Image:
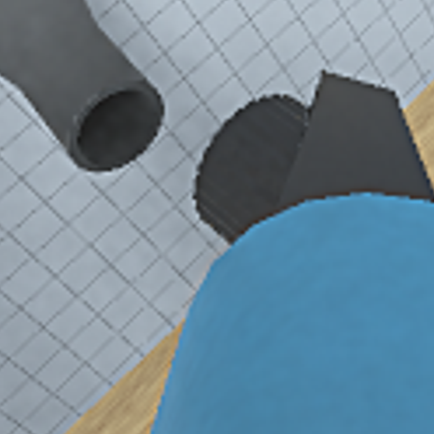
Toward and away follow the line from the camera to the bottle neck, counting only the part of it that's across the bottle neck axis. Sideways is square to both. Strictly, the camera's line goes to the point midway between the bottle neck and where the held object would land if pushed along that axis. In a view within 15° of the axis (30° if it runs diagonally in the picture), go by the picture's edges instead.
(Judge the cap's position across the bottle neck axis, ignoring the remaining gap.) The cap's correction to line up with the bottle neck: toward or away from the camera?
Toward
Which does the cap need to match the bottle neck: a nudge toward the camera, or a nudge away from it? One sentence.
It needs a nudge toward the camera.
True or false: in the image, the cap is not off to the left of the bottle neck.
True
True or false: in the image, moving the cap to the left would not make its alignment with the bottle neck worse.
True
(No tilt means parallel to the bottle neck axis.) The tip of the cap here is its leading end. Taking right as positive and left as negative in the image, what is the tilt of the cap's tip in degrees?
-7°
